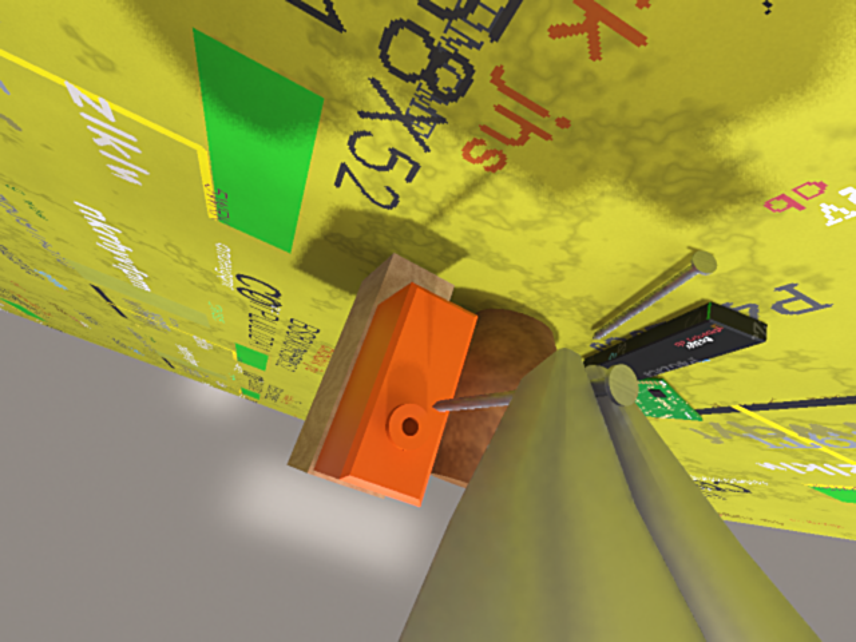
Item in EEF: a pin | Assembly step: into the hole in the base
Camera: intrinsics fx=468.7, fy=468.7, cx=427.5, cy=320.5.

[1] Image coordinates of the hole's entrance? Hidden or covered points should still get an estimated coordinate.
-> (410, 426)
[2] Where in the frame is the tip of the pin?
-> (432, 406)
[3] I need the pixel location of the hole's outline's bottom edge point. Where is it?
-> (410, 436)
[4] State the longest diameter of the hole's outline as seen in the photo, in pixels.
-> 19
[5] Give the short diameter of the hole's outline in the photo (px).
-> 17
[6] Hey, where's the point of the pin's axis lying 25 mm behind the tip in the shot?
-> (478, 401)
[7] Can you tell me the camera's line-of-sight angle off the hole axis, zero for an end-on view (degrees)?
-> 24
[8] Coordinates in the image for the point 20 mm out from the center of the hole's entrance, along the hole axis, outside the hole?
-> (442, 426)
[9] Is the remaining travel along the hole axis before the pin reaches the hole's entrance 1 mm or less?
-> yes
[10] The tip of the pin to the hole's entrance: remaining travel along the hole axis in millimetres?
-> 0 mm
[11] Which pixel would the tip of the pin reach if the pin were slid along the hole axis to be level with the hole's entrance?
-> (432, 406)
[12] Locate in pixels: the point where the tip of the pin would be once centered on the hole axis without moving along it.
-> (410, 426)
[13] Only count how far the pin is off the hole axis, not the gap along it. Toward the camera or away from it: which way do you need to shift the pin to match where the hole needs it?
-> Toward
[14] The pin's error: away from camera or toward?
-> Away from the camera.
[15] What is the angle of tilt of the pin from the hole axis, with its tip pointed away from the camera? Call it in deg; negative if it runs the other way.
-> -1
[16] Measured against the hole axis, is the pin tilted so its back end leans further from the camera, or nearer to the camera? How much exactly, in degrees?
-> 1° further
